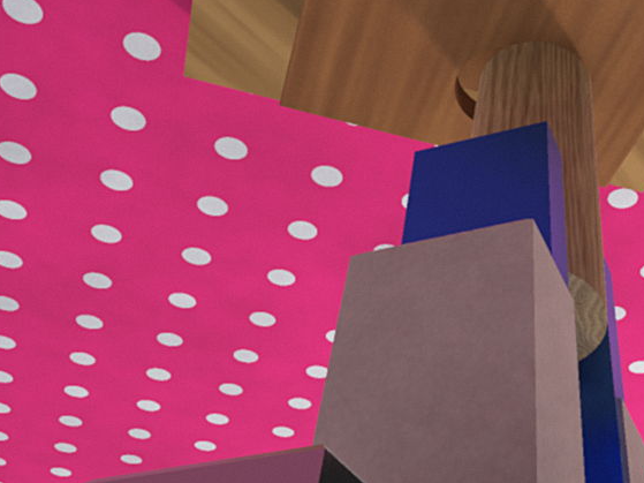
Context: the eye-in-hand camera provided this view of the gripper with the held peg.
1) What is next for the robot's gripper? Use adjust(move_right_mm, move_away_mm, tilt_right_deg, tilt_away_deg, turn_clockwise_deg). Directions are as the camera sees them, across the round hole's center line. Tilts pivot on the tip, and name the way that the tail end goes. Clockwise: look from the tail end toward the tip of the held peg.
adjust(-5.2, 1.9, 2, 8, 0)
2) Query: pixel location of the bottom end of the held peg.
(535, 90)
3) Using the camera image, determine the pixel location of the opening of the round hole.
(512, 90)
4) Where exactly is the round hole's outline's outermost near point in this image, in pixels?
(511, 46)
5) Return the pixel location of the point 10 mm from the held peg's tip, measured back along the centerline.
(534, 117)
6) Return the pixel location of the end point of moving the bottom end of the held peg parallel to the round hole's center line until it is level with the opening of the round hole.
(535, 84)
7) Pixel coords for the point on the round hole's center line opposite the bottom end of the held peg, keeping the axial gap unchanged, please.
(511, 96)
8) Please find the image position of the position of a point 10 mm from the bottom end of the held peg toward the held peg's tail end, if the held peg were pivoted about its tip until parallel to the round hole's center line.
(536, 122)
